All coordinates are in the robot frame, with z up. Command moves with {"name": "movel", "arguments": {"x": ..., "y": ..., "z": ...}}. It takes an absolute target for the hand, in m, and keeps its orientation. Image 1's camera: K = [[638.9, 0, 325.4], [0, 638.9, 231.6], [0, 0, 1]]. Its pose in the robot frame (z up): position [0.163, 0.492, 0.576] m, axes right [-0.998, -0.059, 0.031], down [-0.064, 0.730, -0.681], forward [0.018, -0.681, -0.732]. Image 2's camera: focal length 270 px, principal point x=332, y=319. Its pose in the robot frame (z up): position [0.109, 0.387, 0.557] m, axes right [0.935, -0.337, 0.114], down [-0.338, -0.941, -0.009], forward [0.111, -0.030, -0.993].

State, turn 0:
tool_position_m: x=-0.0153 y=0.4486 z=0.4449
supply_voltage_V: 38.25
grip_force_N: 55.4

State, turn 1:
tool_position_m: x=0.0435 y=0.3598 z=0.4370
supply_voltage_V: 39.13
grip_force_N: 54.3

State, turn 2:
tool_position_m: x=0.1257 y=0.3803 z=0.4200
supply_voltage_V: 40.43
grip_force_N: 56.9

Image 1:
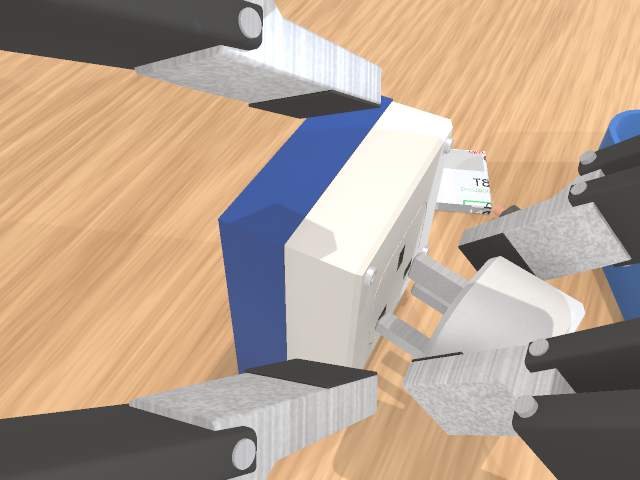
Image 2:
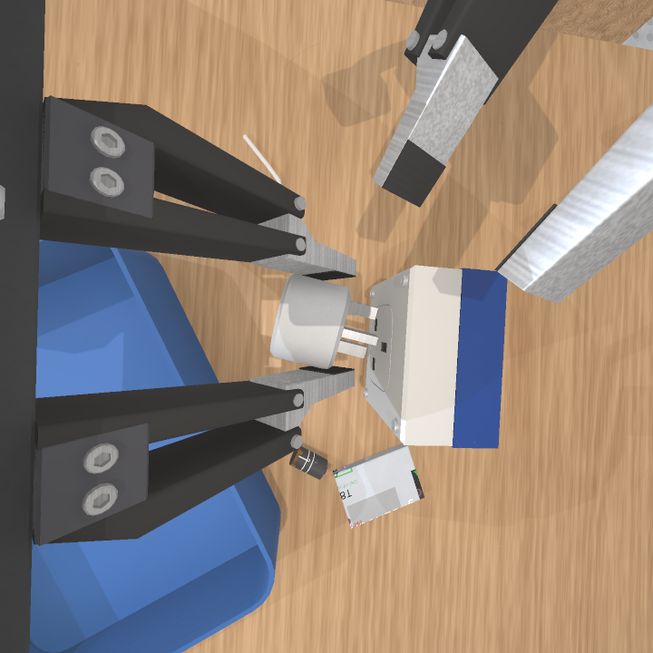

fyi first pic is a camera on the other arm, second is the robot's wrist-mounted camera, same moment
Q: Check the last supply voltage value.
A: 40.43 V
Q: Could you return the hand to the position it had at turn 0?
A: {"name": "movel", "arguments": {"x": -0.0153, "y": 0.4486, "z": 0.4449}}
